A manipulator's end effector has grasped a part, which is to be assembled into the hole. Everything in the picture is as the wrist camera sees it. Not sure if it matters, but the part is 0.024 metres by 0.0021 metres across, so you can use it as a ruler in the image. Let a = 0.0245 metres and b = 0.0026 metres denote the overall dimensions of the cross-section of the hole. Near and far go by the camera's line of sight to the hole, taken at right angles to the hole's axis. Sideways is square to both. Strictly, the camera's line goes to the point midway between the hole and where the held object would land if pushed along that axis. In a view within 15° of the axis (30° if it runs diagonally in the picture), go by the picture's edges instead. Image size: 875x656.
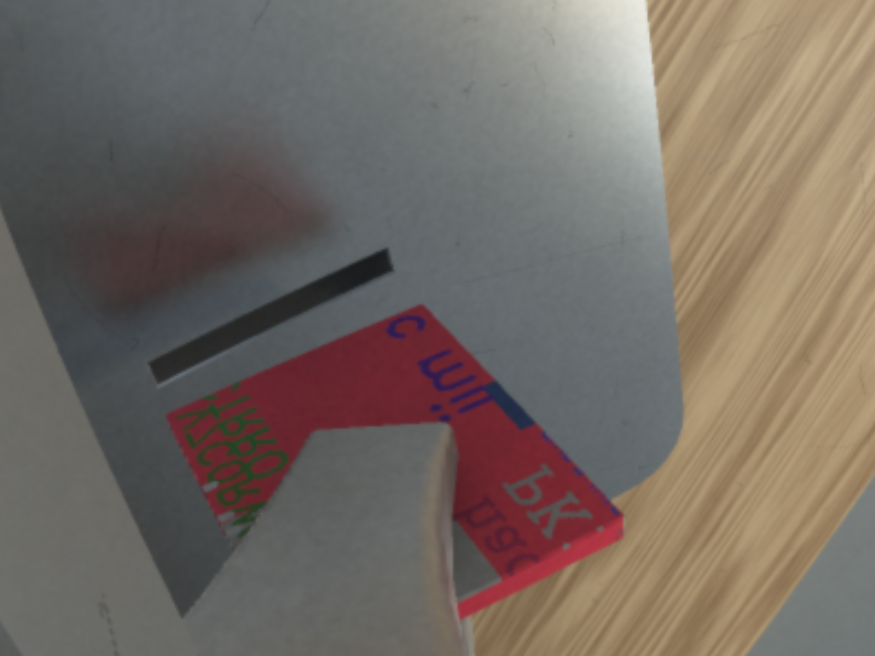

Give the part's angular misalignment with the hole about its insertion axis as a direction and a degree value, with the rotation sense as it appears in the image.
clockwise 3 deg

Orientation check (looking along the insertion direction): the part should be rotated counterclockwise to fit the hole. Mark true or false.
True

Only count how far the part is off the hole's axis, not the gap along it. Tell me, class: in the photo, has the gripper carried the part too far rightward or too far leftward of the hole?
It has carried it too far leftward.

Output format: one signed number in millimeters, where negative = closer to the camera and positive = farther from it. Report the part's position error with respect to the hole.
-1.1

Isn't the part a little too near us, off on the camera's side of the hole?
Yes

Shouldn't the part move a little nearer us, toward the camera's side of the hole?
No
